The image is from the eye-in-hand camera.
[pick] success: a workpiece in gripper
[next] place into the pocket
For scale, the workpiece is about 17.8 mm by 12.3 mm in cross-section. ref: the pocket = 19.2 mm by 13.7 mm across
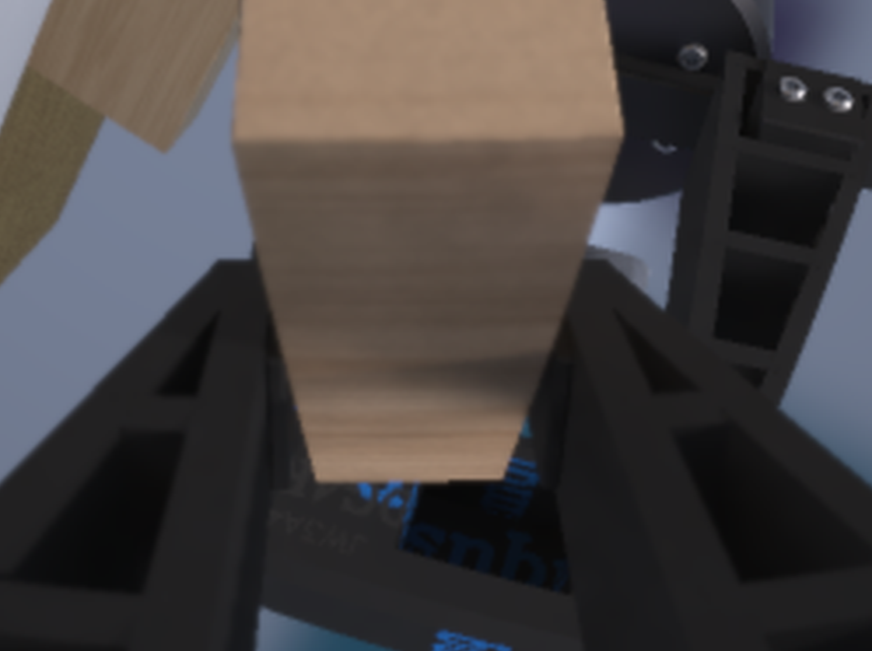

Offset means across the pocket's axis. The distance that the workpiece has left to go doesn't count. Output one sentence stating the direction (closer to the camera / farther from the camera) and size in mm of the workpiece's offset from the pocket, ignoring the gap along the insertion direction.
The workpiece is 3.6 mm farther from the camera.
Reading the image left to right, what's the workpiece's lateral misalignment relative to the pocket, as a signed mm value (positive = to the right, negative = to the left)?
-11.2 mm
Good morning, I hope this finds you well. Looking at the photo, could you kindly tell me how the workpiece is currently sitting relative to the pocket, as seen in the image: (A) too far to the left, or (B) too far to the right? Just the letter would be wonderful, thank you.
A
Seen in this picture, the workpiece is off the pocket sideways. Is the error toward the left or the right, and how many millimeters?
Toward the left, 11.2 mm
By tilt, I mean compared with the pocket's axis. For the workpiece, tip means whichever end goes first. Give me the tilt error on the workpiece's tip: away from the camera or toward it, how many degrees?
Away from the camera, 7°
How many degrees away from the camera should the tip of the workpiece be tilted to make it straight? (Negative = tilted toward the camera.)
-7°
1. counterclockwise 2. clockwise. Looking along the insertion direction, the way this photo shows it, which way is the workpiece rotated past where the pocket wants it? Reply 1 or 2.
1
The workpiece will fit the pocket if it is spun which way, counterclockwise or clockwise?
clockwise
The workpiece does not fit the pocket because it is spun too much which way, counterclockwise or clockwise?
counterclockwise
